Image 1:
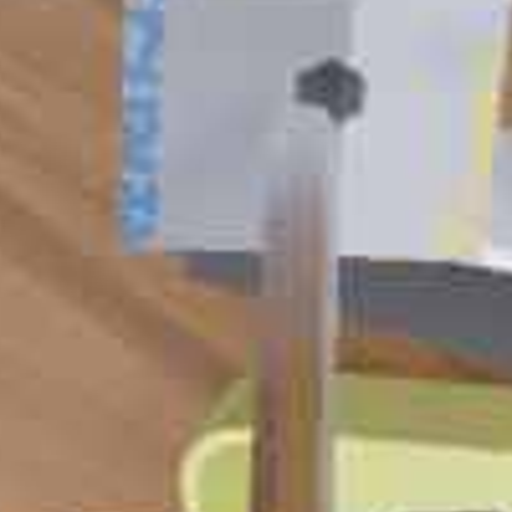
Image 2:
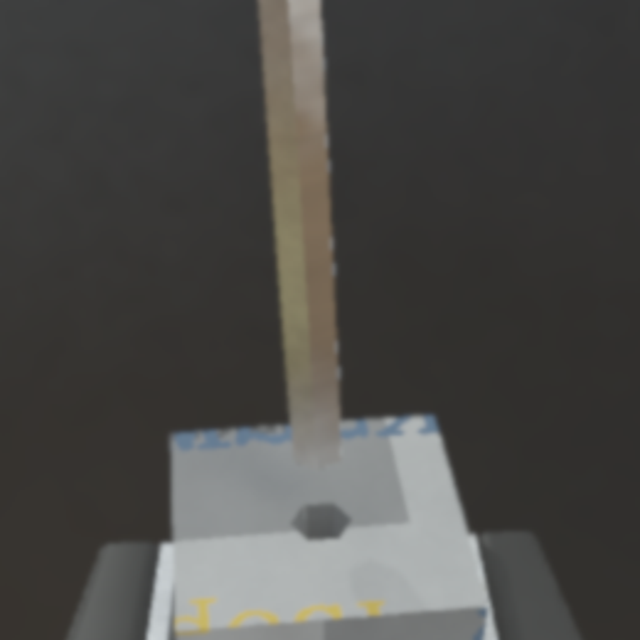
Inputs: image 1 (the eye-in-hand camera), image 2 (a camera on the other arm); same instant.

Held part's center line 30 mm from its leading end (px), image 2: (293, 51)

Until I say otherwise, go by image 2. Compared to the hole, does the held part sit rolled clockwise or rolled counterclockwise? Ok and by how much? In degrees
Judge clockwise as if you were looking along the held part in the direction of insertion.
Counterclockwise, 24°

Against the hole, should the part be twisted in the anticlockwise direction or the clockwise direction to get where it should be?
clockwise
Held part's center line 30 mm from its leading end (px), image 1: (294, 435)
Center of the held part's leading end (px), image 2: (318, 456)

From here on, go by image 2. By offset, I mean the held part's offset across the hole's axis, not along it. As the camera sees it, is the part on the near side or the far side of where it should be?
the far side

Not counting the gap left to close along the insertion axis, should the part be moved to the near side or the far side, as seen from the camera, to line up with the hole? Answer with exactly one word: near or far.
near
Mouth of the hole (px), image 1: (330, 93)
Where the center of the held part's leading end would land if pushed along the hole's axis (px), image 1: (302, 92)
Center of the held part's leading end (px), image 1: (304, 129)
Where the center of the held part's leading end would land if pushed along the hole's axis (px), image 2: (318, 507)

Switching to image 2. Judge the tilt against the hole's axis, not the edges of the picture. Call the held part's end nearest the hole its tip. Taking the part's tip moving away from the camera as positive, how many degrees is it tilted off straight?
-2°
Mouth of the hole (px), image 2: (321, 521)

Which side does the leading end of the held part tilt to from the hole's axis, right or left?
Right

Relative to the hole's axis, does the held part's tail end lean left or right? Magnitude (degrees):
Left, 2°
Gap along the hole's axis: 5 mm
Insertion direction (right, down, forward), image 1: [-0.06, -0.67, 0.74]
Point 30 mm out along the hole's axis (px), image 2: (317, 141)
